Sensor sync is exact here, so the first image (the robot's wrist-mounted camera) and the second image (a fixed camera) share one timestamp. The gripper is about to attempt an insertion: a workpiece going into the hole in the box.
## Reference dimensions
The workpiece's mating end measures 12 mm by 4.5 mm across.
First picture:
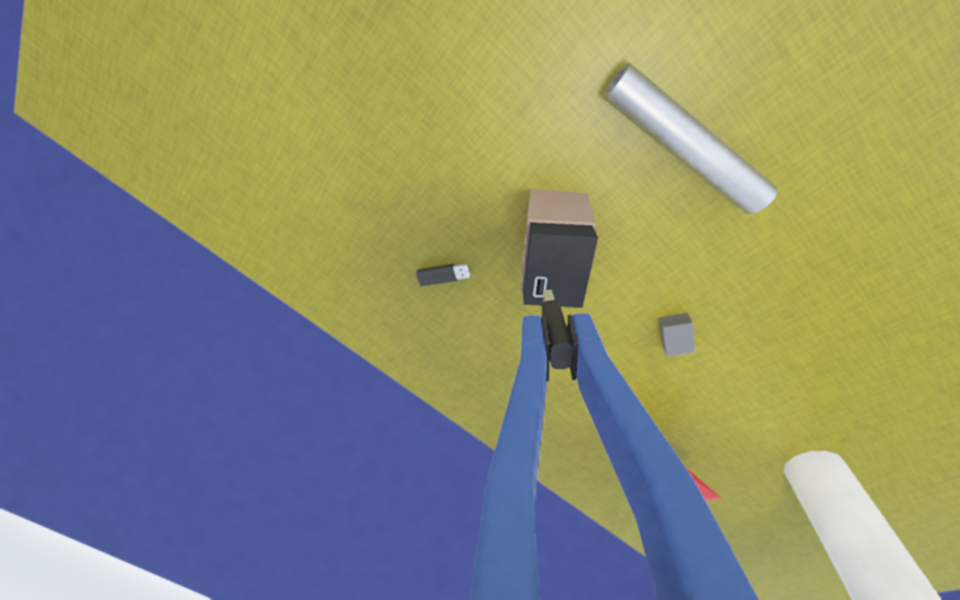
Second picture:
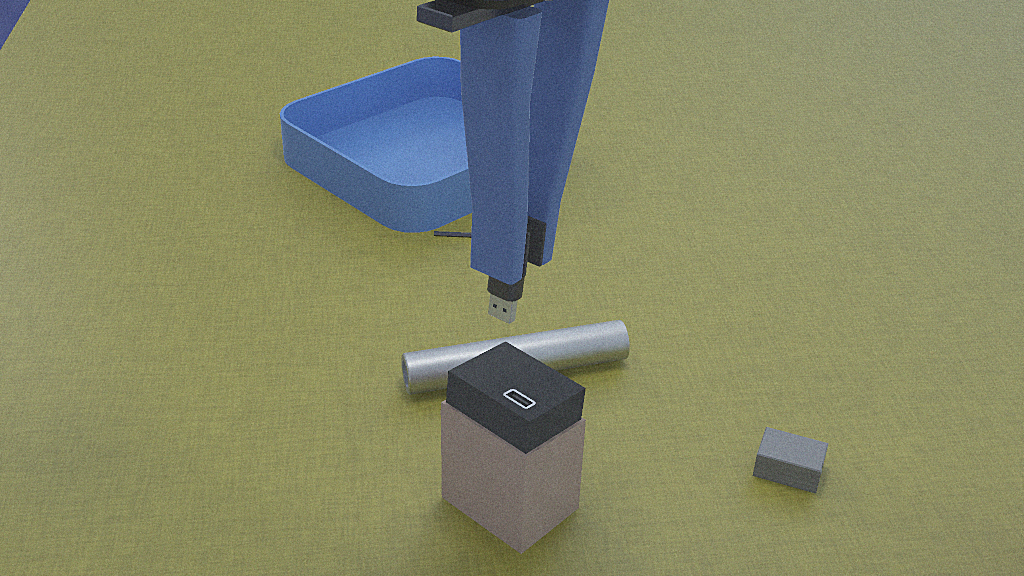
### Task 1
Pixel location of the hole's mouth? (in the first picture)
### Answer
[540, 287]
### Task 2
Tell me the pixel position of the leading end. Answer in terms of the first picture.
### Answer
[547, 299]
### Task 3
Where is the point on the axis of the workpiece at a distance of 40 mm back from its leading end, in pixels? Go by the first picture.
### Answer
[559, 347]
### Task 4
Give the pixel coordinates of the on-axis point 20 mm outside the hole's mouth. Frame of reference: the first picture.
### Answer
[542, 304]
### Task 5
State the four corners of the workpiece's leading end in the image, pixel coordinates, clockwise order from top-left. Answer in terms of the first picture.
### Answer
[543, 290], [551, 289], [551, 308], [543, 308]
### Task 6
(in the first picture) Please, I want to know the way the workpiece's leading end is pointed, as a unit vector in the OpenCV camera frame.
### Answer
[0.01, -0.56, 0.83]
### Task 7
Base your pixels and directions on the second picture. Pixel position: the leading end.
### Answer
[501, 317]
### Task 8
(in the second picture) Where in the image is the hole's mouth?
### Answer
[519, 398]
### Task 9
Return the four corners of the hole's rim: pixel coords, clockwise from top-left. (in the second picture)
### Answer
[505, 394], [513, 390], [533, 402], [525, 407]
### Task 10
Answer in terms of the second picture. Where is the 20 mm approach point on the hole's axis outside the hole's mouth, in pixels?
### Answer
[523, 362]
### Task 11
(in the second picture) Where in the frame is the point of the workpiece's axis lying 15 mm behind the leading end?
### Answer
[505, 287]
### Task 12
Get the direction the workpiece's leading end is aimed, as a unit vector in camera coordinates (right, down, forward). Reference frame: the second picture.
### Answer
[-0.12, 0.87, 0.48]
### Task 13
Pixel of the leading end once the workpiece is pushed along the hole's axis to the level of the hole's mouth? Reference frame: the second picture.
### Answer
[494, 384]
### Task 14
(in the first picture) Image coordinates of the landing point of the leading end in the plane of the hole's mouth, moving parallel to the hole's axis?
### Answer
[542, 266]
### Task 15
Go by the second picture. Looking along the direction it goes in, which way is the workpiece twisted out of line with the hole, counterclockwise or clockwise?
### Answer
It's twisted 7.2° counterclockwise out of line.
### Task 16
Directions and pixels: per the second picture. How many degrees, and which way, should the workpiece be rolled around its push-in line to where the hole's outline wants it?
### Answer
7.2° clockwise.
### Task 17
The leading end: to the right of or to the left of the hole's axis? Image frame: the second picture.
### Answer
Left
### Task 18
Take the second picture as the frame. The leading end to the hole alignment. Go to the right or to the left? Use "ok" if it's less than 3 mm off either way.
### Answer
Right
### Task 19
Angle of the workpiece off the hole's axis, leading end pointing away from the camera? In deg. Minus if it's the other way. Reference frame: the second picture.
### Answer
-2.0
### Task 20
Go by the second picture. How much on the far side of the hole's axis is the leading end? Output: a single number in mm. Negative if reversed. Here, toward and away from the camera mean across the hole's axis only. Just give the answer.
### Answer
9.0
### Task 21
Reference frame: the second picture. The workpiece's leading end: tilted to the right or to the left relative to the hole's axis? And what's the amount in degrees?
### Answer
Left, 1.5 degrees
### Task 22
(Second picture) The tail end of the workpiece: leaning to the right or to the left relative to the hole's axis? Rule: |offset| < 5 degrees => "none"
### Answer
none
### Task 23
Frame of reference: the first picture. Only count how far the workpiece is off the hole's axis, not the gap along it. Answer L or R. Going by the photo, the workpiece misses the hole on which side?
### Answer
R
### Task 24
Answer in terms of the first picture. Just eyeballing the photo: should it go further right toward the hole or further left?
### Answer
It should go further left.
